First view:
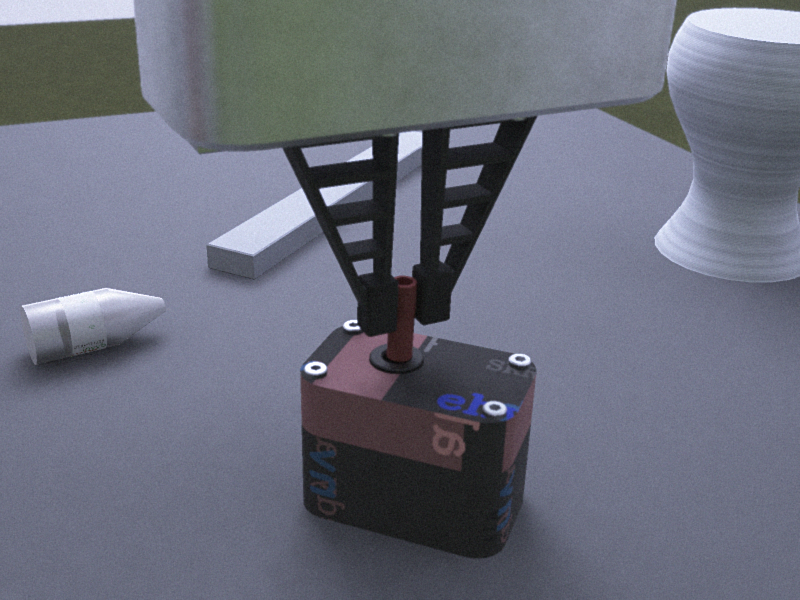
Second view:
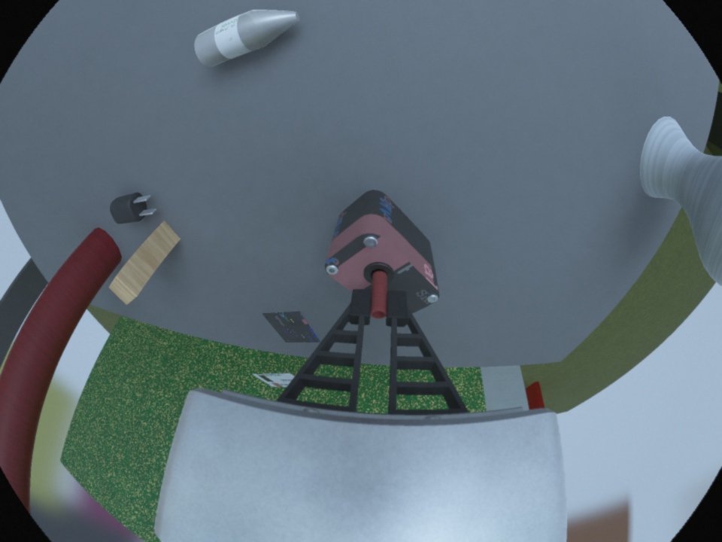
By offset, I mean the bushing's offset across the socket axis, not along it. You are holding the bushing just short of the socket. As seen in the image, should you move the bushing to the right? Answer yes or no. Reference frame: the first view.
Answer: No
